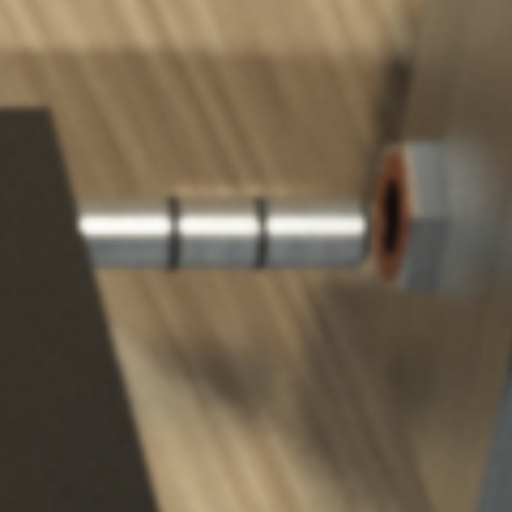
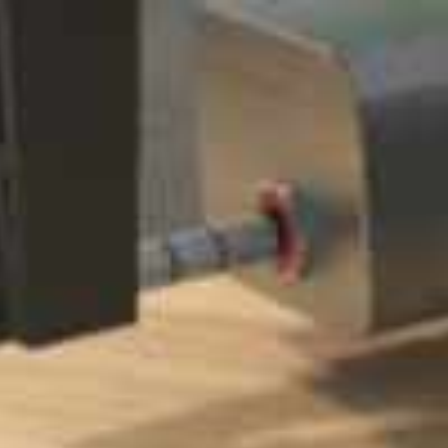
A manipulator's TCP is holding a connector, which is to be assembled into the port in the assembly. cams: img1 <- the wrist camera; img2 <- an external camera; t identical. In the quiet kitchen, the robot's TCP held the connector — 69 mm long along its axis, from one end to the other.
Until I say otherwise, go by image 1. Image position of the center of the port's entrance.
[391, 216]

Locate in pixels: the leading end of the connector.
[366, 233]

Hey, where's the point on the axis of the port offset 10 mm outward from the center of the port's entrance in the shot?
[276, 211]

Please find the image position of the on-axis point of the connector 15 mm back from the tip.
[194, 233]

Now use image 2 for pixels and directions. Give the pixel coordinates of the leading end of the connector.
[270, 236]

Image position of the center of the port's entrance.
[276, 231]

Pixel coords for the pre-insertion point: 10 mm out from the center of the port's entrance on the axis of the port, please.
[213, 245]

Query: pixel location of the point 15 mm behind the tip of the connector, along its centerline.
[176, 260]

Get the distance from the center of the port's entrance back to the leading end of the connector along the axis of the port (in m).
0.0019

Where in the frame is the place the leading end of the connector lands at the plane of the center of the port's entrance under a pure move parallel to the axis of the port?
[283, 233]

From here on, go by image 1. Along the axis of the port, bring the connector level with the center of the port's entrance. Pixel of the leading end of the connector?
[387, 234]

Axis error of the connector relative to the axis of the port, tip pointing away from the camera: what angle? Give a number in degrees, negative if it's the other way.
-1

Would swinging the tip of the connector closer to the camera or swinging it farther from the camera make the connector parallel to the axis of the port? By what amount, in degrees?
1 deg farther

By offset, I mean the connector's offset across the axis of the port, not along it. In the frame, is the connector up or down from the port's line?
It's down from the line in the frame.

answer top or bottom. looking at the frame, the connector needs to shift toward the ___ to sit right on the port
top

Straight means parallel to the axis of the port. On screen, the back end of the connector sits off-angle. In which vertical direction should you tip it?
Up

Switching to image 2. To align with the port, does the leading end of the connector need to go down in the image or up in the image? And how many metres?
0.0005 m up
